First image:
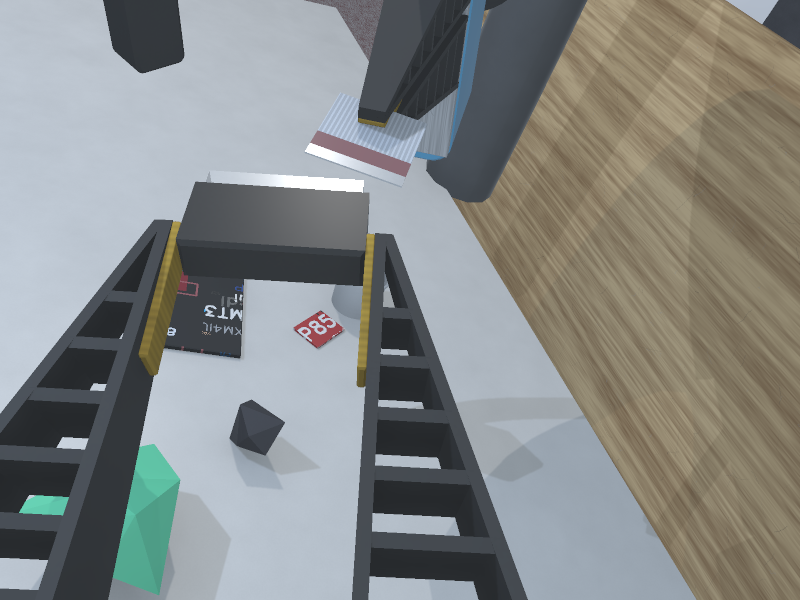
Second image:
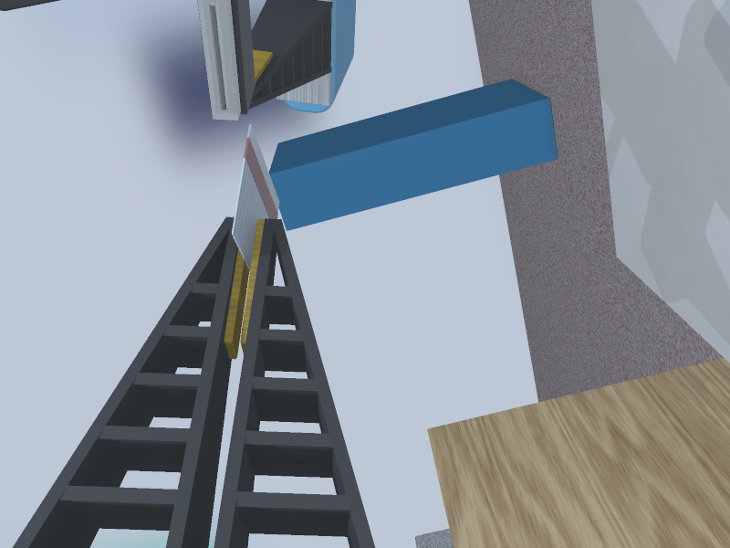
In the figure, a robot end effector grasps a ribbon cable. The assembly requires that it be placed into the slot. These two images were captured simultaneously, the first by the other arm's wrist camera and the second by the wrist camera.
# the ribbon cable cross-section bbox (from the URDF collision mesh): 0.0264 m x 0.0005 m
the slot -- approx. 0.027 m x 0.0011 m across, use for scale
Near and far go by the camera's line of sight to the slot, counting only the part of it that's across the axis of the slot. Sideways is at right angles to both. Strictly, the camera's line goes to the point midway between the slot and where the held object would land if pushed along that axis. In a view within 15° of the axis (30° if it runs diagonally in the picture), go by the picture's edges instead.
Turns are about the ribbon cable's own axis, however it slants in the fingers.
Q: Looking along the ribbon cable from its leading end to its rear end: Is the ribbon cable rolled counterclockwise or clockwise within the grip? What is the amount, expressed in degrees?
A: 10 degrees clockwise
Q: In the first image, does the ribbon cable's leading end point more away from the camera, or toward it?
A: Toward
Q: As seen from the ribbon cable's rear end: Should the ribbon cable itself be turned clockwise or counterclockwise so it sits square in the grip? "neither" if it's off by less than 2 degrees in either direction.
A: Clockwise
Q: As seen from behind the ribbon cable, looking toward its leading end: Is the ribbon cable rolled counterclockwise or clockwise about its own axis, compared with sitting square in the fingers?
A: Counterclockwise
